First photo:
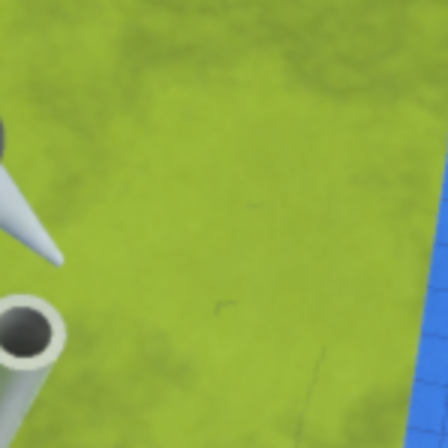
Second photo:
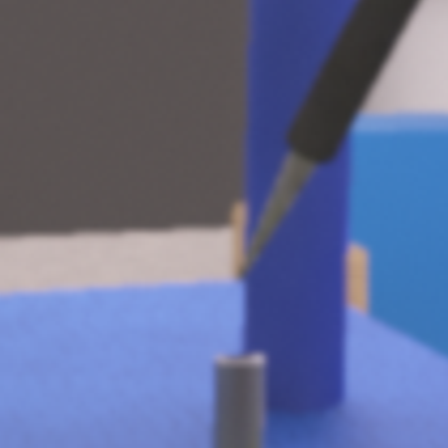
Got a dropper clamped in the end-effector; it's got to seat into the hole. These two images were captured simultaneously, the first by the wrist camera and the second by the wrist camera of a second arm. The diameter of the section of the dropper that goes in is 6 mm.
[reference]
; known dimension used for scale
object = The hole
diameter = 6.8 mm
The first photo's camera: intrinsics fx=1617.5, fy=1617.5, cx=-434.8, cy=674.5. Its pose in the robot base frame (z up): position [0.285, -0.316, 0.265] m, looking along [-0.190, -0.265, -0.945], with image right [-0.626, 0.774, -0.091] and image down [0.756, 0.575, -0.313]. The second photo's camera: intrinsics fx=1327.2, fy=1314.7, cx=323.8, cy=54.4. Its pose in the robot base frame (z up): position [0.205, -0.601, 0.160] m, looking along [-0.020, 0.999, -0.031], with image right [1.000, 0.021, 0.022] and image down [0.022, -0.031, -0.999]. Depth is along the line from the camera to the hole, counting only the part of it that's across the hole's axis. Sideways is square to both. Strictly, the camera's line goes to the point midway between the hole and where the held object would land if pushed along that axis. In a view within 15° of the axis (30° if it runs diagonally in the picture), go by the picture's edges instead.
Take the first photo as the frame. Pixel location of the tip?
(57, 260)
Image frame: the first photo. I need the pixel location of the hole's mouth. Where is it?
(22, 332)
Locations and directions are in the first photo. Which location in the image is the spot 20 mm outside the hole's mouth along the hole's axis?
(67, 242)
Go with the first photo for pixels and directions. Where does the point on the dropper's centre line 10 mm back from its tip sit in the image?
(27, 230)
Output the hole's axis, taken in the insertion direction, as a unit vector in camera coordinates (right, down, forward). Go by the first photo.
[0.04, 0.27, 0.96]
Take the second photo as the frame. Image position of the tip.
(237, 281)
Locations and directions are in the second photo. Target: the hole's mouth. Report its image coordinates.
(239, 358)
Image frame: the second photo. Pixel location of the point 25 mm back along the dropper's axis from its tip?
(293, 177)
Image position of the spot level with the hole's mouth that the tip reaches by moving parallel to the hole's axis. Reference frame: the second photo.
(235, 358)
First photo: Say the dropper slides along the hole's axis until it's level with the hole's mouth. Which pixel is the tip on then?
(25, 326)
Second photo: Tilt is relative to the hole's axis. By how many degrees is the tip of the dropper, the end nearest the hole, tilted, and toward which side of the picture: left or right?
24° to the left
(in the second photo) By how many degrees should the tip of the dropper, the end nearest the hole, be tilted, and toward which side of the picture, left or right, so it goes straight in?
24° to the right
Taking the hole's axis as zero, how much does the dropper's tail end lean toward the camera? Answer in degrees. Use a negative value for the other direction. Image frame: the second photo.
+24
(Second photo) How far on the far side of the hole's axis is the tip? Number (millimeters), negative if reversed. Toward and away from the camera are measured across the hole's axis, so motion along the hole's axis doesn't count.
-0.1
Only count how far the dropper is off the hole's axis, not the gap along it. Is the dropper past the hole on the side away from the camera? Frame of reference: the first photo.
Yes
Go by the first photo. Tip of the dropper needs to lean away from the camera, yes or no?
No
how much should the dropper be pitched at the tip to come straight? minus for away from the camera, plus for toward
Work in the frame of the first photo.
+23°
